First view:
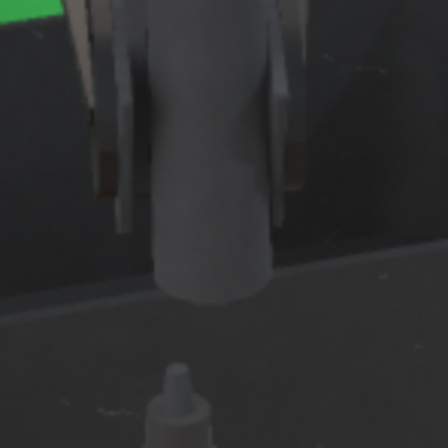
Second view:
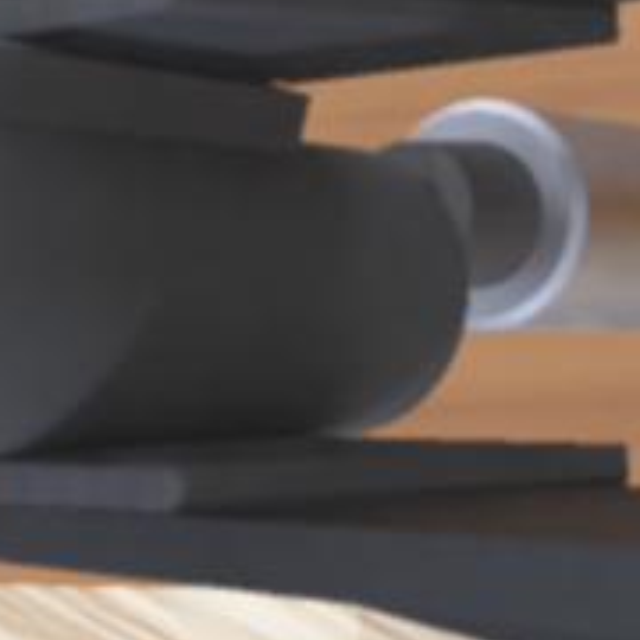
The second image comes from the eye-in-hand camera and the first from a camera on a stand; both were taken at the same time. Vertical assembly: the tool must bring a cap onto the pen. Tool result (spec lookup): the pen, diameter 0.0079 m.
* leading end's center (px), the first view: (212, 276)
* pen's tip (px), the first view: (177, 368)
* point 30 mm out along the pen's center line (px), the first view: (173, 130)
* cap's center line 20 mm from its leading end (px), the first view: (209, 117)
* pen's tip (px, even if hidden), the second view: (360, 206)
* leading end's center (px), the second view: (342, 290)
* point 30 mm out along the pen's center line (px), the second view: (8, 180)
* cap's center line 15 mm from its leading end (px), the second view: (169, 285)
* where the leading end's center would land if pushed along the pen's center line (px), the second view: (433, 292)
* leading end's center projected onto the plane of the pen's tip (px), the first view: (213, 348)

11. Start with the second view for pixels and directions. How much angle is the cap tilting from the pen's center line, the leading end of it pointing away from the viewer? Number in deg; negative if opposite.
0

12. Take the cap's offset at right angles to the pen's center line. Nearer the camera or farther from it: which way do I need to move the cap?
Farther from it.

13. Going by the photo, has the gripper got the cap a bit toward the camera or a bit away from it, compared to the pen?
A bit toward the camera, 4.2 mm.
